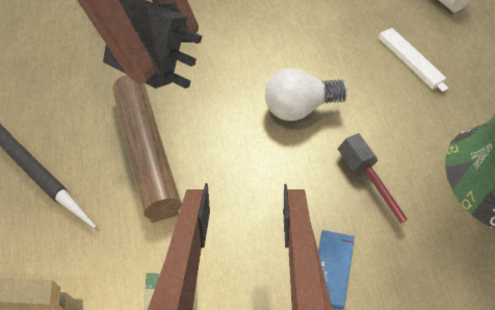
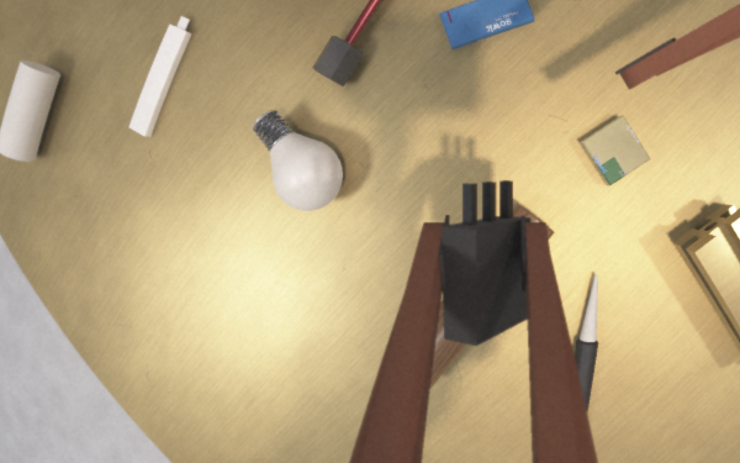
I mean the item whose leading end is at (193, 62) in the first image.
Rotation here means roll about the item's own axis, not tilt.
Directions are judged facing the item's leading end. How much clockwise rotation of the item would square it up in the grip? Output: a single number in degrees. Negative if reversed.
-30
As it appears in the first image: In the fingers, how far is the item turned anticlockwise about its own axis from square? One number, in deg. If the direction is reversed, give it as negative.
-30
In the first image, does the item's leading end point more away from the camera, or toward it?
toward
